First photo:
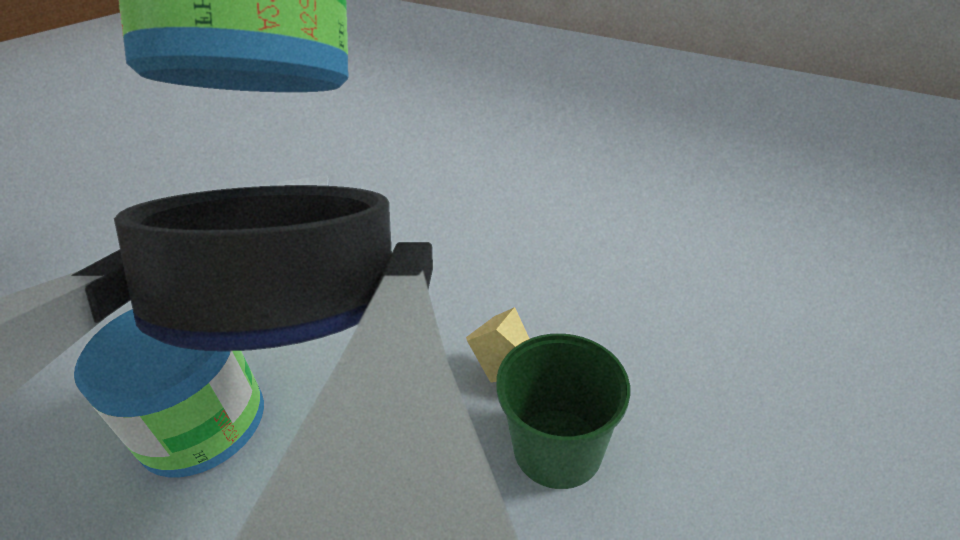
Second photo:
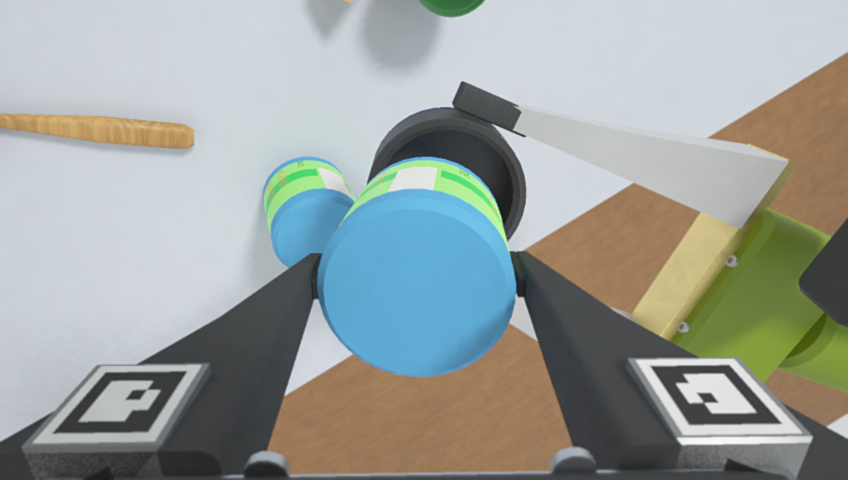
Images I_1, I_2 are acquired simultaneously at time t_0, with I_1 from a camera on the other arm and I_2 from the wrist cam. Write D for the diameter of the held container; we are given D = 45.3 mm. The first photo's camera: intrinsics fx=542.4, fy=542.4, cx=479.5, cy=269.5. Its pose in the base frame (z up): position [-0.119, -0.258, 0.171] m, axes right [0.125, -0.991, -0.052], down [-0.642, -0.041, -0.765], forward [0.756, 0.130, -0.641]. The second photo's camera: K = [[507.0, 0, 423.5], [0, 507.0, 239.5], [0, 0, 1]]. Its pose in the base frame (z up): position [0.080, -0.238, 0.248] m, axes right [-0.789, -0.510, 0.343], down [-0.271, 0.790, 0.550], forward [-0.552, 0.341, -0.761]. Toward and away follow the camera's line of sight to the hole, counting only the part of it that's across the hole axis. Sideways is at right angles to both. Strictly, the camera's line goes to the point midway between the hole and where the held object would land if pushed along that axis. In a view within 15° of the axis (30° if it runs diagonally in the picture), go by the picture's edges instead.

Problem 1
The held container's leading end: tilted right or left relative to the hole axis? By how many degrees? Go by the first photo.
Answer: Left, 3.0 deg
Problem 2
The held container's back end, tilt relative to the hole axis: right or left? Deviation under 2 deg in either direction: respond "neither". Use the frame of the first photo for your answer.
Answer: Right
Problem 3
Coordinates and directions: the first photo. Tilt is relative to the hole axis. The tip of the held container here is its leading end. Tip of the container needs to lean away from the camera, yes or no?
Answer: Yes
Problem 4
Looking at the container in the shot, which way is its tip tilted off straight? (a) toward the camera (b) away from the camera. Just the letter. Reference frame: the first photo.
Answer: a
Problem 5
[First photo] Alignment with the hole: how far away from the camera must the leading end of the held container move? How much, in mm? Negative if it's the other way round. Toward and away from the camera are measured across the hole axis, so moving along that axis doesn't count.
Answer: -7.4
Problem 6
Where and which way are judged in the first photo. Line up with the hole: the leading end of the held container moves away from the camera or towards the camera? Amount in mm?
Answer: Towards, 7.4 mm
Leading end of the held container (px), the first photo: (245, 82)
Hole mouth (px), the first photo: (262, 203)
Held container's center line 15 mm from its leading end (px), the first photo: (240, 11)
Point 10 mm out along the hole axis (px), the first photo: (256, 159)
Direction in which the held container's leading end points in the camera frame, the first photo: [-0.02, 0.98, 0.21]
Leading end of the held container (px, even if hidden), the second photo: (426, 228)
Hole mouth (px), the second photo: (446, 199)
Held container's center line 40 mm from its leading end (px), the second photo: (416, 285)
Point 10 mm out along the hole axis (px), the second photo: (447, 209)
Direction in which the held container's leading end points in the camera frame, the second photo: [0.06, -0.35, 0.93]
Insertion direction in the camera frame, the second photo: [-0.01, -0.40, 0.91]
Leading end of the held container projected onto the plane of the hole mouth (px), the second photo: (425, 200)
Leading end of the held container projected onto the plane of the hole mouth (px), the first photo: (260, 198)
